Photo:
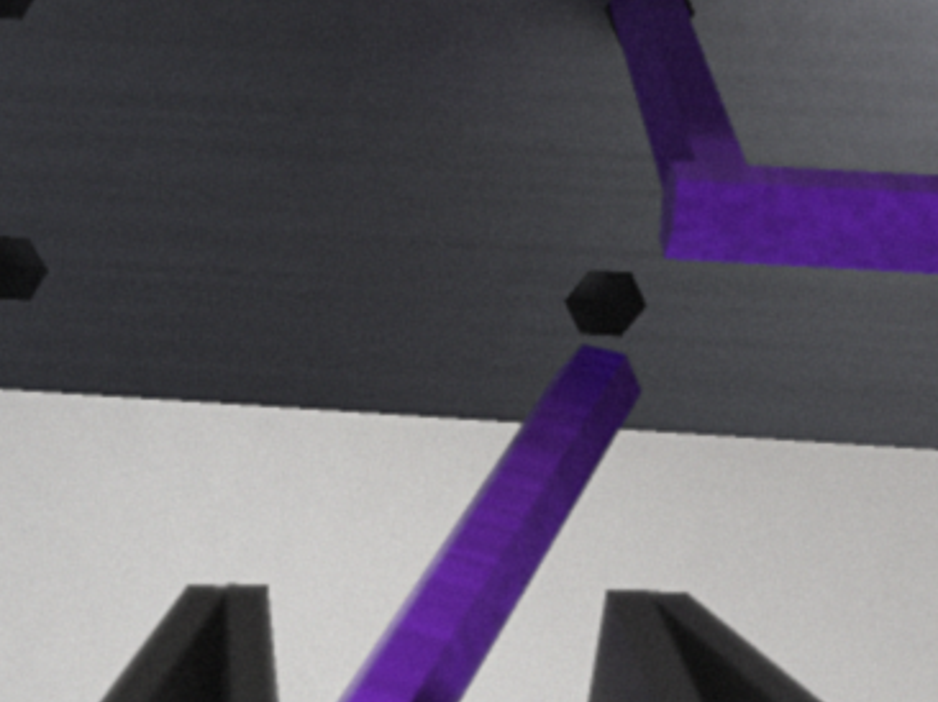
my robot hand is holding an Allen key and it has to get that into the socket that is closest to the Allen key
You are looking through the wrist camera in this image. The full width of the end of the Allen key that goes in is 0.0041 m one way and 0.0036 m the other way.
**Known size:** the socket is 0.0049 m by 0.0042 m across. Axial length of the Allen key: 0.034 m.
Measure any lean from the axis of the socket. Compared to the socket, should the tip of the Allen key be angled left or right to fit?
Left.
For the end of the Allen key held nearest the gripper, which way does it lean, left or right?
left
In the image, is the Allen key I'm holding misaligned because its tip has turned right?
Yes
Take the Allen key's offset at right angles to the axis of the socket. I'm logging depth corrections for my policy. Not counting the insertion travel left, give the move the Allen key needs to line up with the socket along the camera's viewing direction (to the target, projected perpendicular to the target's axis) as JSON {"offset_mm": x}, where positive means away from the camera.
{"offset_mm": 7.3}
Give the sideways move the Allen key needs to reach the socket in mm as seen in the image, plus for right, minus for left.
+0.9 mm
